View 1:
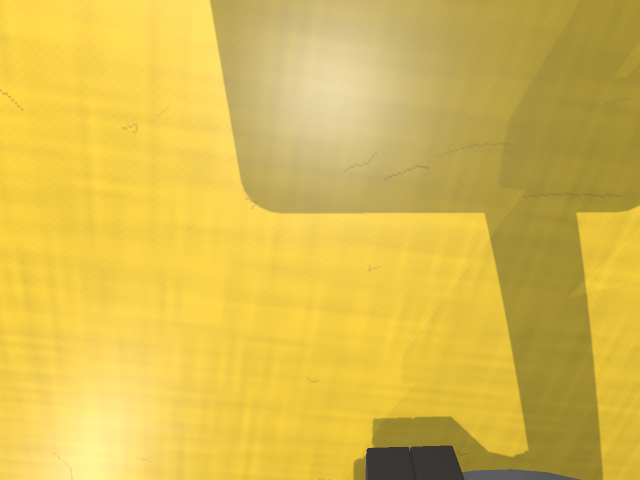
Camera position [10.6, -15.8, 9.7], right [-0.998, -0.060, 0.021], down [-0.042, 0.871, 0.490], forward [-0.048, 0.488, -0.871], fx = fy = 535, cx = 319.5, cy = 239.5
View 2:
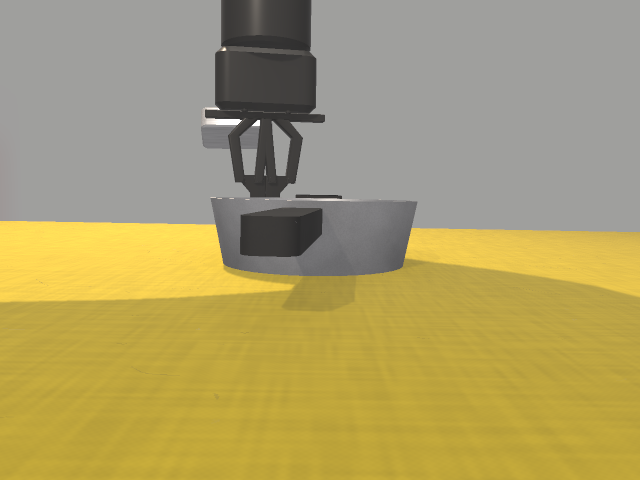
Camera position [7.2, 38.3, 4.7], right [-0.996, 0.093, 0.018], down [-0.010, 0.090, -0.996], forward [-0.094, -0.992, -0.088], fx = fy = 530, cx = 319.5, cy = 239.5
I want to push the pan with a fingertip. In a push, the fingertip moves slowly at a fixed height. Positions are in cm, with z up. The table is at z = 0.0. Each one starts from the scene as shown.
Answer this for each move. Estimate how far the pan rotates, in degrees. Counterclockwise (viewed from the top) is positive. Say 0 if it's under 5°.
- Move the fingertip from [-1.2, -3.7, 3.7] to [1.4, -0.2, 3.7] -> 0
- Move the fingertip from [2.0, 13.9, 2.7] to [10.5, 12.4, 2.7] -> -31
